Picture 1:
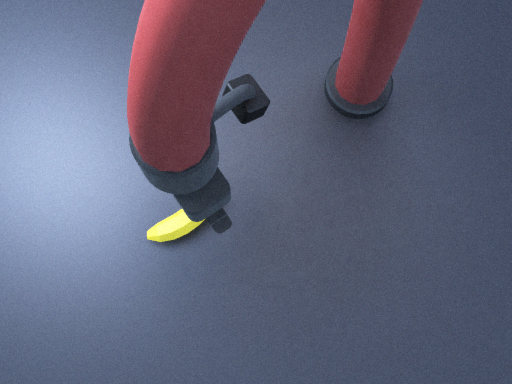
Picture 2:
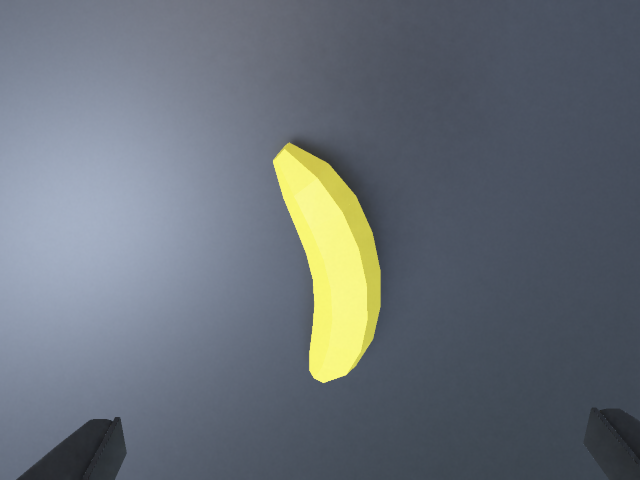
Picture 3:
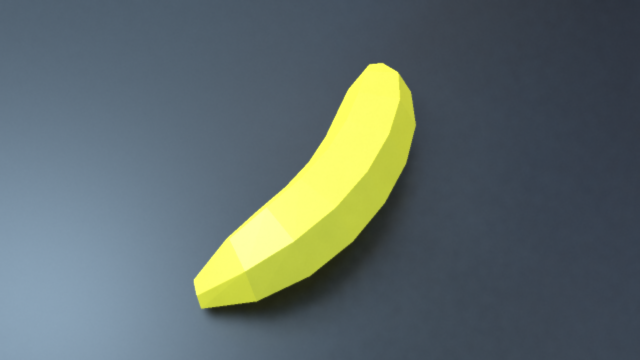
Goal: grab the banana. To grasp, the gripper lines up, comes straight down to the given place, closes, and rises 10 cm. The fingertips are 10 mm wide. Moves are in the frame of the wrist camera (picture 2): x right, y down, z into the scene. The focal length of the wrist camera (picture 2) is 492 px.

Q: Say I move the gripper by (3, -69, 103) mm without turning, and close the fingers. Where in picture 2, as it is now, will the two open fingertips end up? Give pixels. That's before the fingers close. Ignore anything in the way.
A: (225, 179) and (464, 176)

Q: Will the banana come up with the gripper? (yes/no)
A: yes

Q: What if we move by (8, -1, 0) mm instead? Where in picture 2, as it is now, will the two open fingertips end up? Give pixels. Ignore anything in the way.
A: (159, 432) and (620, 422)

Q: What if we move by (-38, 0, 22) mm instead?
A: (15, 400) and (401, 393)

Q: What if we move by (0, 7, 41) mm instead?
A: (177, 403) and (514, 396)
